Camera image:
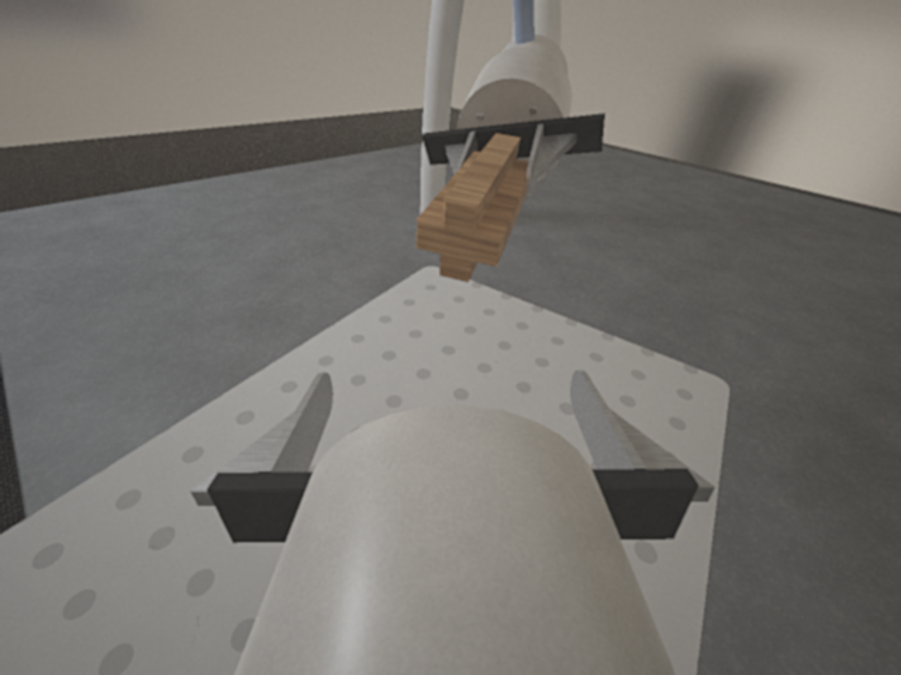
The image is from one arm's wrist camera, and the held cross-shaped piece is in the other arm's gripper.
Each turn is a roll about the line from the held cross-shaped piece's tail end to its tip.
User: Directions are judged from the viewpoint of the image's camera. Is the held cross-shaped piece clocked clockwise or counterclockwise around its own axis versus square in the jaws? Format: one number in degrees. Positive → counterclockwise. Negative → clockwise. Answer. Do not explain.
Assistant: -14
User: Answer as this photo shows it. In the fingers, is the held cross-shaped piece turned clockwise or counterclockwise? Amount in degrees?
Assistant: Clockwise, 14°
